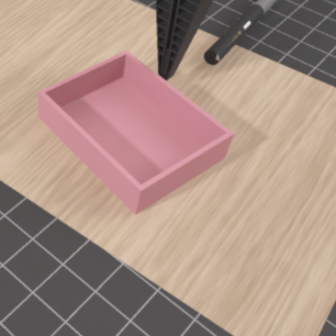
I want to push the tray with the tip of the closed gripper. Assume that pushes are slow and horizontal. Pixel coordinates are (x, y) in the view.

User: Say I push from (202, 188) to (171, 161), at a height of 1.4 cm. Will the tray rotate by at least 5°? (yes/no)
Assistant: no
